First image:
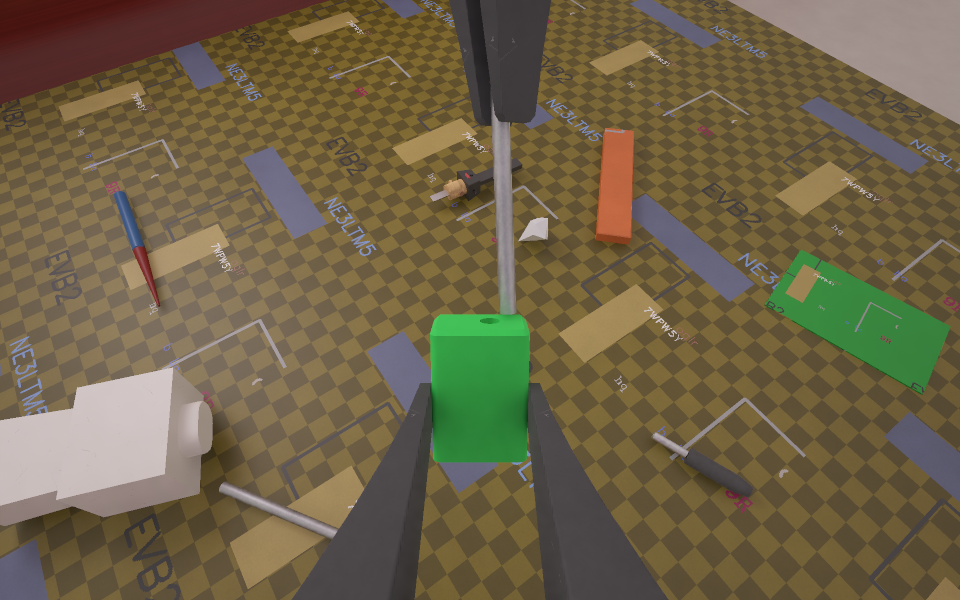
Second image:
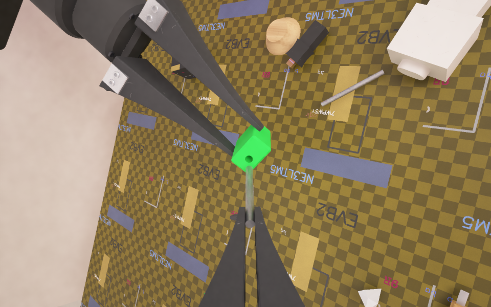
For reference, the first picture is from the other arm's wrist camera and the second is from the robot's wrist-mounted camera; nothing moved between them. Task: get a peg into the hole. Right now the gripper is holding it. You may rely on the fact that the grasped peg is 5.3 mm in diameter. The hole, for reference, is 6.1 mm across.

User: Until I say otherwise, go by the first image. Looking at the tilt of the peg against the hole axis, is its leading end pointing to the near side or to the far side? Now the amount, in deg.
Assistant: Near side, 3°
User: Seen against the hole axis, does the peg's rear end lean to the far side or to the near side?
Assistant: Far side
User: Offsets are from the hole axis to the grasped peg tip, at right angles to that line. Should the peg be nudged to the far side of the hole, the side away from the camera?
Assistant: No
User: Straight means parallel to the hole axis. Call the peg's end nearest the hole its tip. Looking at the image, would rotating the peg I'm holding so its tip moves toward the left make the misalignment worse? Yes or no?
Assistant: No
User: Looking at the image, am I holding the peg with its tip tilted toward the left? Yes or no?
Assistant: No
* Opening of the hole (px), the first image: [489, 320]
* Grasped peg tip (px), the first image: [507, 312]
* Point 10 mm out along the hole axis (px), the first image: [490, 288]
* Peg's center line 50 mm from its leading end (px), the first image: [501, 144]
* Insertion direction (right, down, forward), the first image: [0.00, 0.97, 0.25]
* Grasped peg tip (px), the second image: [249, 168]
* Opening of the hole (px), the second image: [249, 159]
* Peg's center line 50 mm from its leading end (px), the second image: [249, 205]
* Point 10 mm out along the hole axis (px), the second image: [248, 164]
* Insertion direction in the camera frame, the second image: [0.08, -0.40, 0.91]
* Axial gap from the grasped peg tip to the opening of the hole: 1.1 mm
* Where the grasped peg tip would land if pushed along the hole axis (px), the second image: [249, 167]
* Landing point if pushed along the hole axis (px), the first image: [507, 316]
